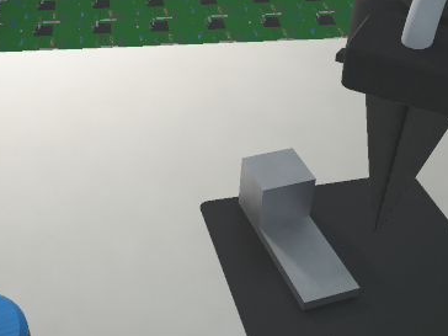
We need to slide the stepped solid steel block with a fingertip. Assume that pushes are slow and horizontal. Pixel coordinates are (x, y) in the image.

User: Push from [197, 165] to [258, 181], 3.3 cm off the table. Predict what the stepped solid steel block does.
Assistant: It slides, and turns clockwise by about 10° (seen from above).
